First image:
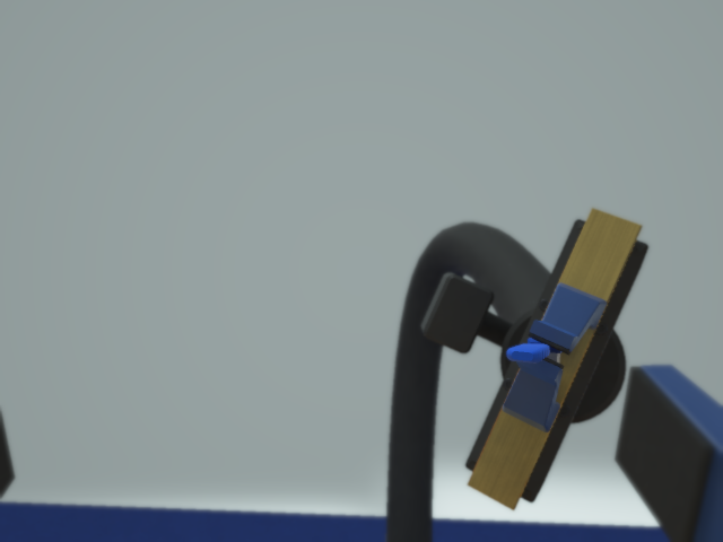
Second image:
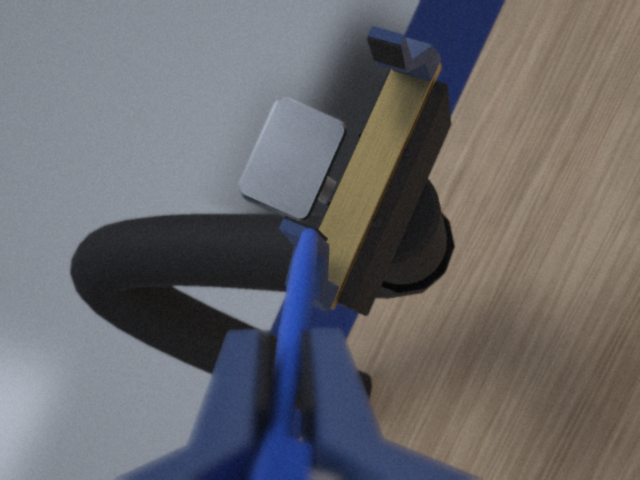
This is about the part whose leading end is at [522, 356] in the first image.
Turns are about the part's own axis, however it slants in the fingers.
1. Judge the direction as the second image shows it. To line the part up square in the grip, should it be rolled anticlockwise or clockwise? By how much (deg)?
19 degrees anticlockwise
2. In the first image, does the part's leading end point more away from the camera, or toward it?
toward
